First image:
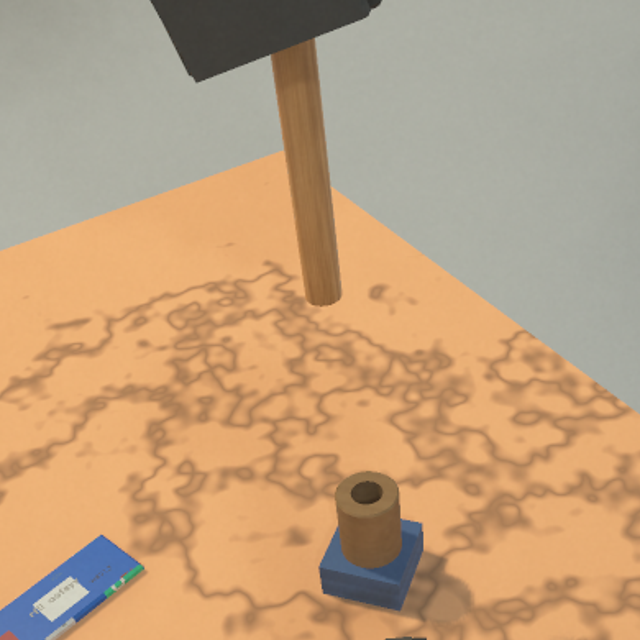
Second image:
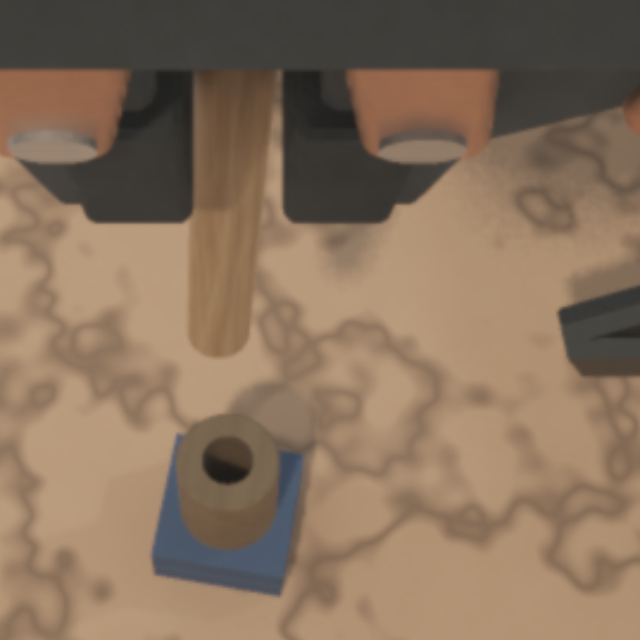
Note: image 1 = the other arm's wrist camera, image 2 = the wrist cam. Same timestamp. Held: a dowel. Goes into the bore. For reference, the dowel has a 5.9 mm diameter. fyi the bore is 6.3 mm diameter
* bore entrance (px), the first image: [366, 492]
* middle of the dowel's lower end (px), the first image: [323, 295]
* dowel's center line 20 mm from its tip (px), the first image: [309, 177]
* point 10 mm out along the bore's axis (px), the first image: [363, 455]
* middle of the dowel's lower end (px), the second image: [218, 330]
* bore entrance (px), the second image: [227, 460]
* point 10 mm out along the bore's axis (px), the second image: [227, 428]
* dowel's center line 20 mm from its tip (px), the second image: [225, 222]
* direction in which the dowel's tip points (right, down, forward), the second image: [-0.04, 0.40, 0.92]
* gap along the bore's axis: 44 mm
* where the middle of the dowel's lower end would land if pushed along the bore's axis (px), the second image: [222, 493]
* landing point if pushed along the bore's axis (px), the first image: [345, 489]
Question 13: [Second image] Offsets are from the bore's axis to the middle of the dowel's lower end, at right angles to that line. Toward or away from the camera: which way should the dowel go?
Away from the camera
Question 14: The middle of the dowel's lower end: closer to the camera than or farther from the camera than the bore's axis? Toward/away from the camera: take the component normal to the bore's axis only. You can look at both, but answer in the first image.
farther
